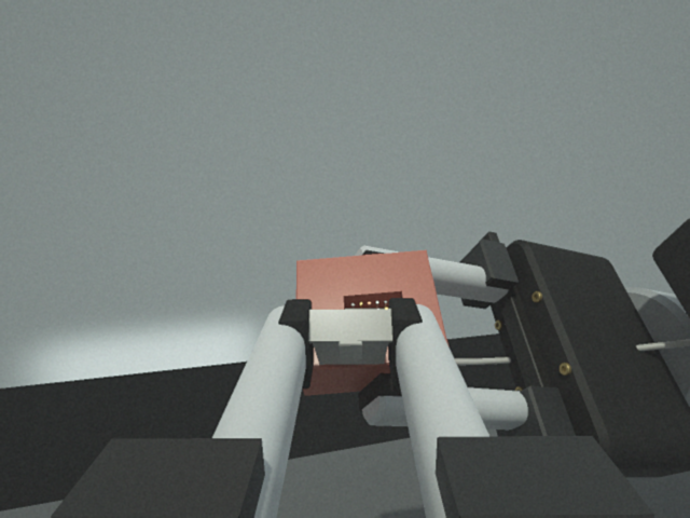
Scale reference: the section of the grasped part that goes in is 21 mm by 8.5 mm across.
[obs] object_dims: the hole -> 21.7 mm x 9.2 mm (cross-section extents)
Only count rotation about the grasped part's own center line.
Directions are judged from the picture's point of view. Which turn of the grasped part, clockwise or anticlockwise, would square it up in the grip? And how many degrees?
0°
